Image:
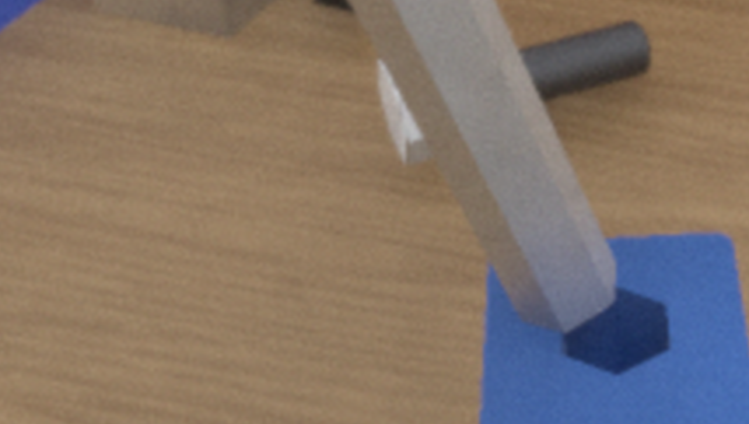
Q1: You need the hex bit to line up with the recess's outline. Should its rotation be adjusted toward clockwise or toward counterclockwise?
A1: It should be adjusted toward counterclockwise.
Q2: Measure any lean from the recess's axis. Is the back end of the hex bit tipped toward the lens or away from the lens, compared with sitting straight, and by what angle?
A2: Away from the lens, 3°
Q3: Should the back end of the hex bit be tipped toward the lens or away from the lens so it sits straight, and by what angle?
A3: Toward the lens, 3°
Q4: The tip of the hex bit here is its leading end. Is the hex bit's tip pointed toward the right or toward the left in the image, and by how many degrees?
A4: Toward the right, 17°
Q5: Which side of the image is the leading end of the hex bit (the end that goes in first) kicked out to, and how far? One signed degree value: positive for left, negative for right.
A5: -17°
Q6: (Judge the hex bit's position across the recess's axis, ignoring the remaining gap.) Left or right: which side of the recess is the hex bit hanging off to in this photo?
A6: left
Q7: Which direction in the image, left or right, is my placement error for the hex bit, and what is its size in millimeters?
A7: Left, 3.1 mm
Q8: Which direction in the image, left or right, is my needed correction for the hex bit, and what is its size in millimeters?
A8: Right, 3.1 mm
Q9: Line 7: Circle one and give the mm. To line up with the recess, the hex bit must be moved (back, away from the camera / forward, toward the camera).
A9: Forward, toward the camera, 2.6 mm
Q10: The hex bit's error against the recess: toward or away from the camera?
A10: Away
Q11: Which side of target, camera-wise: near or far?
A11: Far.
